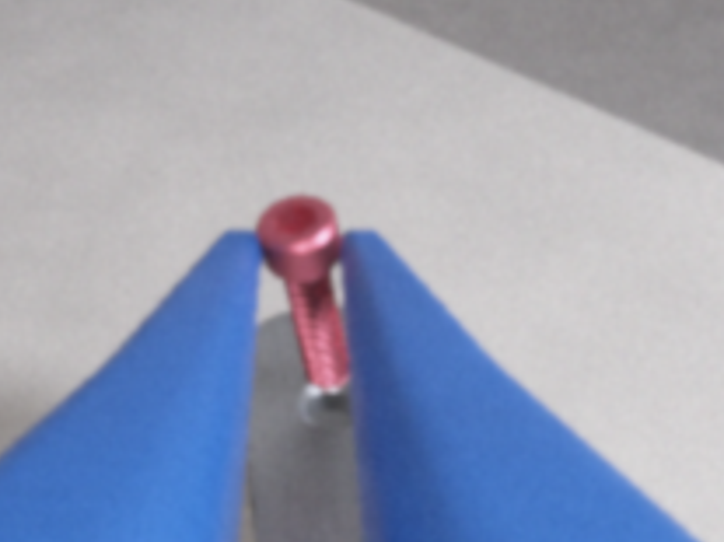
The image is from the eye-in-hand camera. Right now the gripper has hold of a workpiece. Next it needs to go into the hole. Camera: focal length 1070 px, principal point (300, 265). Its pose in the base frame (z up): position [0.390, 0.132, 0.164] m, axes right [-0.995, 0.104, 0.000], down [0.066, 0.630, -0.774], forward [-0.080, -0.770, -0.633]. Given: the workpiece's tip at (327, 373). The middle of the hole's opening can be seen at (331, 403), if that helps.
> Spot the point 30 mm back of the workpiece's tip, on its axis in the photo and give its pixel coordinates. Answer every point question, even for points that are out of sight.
(302, 253)
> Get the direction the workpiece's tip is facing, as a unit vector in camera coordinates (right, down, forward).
[0.15, 0.69, 0.71]
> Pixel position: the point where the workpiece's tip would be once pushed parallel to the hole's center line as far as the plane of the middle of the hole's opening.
(327, 389)
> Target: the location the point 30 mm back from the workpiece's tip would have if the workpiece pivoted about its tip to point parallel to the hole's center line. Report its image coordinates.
(330, 237)
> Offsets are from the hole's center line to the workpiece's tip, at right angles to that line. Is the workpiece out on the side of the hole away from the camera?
Yes
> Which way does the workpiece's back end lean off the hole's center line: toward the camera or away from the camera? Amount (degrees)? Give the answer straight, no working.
Toward, 7 degrees
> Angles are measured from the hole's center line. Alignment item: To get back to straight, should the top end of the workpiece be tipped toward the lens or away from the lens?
The top end should be tipped 7° away from the lens.
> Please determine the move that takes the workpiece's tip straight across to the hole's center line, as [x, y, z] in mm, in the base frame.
[-0.3, 3.6, 0.0]
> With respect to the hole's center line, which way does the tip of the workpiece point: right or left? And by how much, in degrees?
Right, 8 degrees
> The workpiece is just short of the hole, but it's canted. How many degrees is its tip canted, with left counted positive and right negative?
-8°
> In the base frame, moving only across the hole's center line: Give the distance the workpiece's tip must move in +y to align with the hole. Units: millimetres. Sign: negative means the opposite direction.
4
